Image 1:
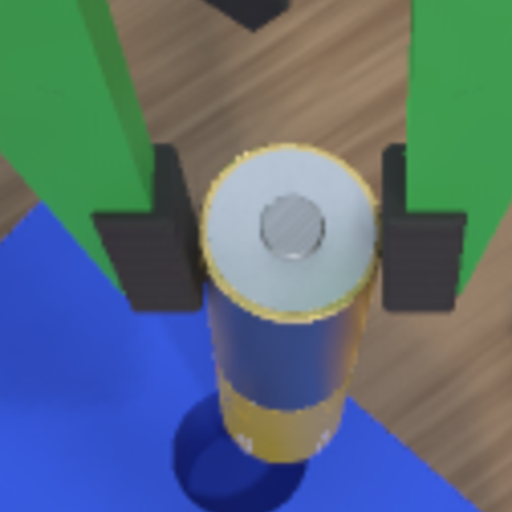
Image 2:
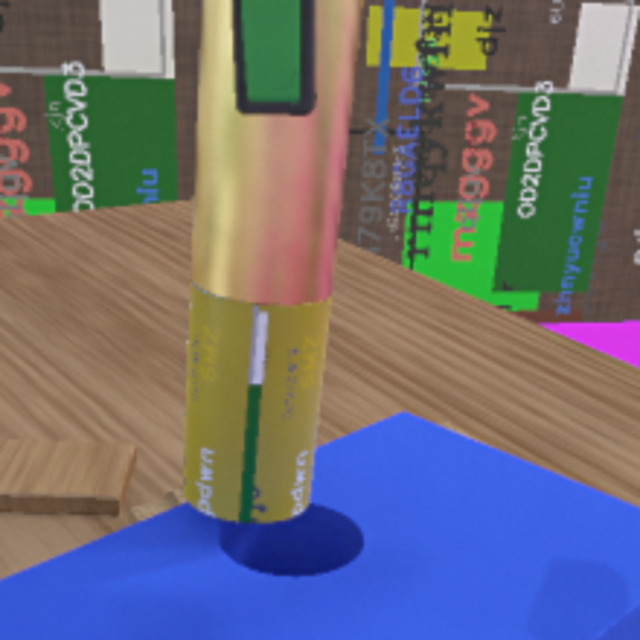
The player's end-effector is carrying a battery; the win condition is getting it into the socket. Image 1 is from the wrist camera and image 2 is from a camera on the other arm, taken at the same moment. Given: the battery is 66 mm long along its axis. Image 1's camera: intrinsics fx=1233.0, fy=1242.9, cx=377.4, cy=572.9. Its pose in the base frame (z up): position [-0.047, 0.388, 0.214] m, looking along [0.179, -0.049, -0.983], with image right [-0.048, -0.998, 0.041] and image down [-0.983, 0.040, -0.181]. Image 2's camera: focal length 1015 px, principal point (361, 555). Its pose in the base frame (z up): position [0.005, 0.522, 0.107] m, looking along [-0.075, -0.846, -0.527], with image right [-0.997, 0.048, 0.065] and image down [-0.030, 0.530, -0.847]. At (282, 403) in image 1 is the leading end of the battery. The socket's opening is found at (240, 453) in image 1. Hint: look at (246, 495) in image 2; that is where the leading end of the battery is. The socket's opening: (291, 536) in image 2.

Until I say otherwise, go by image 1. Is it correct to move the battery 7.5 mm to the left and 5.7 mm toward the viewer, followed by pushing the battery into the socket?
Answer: Not yet. Swing the battery's upper end 2.3° to the left and 3.7° away from the viewer, pivoting on its tip. Then make that move, and slide it straight in.
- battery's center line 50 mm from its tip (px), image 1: (288, 284)
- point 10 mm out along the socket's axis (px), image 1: (235, 433)
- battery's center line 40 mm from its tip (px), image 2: (267, 210)
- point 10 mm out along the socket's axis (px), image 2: (293, 473)
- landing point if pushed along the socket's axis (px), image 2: (246, 511)
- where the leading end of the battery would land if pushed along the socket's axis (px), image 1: (282, 409)
